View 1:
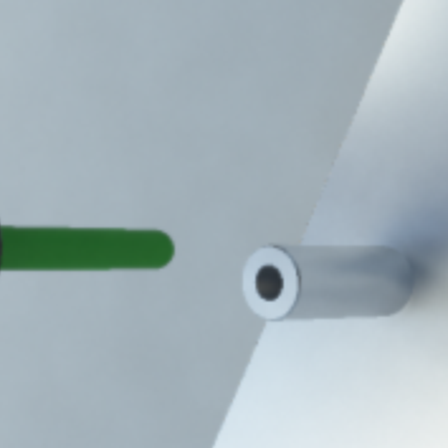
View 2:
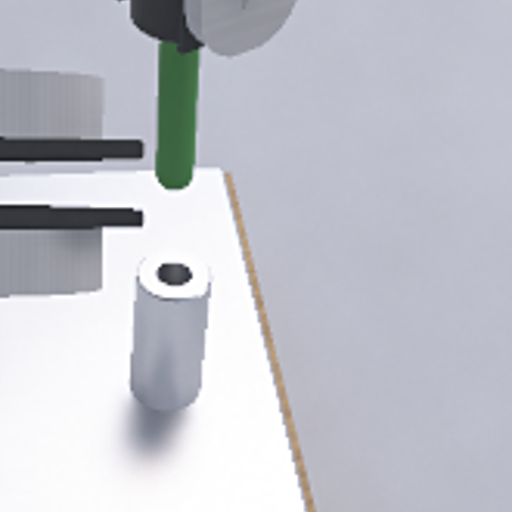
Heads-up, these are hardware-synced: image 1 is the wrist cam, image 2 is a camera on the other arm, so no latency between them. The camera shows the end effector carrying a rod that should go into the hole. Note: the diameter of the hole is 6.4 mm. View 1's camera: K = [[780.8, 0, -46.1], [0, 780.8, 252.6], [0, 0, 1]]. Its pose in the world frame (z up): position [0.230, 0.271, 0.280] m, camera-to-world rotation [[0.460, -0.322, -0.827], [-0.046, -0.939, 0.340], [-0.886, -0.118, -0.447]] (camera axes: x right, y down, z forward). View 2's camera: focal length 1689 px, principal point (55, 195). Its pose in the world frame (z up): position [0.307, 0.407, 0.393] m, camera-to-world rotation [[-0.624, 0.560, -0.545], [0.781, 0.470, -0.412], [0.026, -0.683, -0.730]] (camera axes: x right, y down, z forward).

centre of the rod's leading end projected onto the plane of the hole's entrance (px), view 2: (164, 305)
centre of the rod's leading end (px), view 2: (174, 186)

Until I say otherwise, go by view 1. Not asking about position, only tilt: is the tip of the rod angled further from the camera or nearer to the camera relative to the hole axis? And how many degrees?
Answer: 2.2° further

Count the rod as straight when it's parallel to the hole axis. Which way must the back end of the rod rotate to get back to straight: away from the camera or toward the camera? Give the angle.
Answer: Away from the camera, 2.2°
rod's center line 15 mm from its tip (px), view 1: (87, 248)
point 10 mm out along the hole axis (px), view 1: (223, 283)
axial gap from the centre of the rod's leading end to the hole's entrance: 25.9 mm
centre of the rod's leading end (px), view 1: (169, 249)

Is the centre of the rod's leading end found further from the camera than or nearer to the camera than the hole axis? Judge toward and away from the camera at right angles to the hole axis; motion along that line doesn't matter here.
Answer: nearer
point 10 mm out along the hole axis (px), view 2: (177, 230)
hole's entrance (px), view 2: (174, 274)
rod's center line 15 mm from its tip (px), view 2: (177, 112)
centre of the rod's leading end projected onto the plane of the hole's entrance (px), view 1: (296, 250)
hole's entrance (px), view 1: (268, 282)

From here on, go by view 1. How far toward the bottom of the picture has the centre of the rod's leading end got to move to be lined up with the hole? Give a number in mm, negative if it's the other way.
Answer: 5.5

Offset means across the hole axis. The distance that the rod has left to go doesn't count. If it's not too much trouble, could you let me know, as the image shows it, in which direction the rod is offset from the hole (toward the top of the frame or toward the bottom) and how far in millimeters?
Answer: Toward the top of the frame, 5.5 mm

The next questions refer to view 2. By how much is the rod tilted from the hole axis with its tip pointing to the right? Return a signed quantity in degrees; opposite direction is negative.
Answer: 1.7

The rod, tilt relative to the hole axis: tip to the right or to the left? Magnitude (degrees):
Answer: 1.7° right
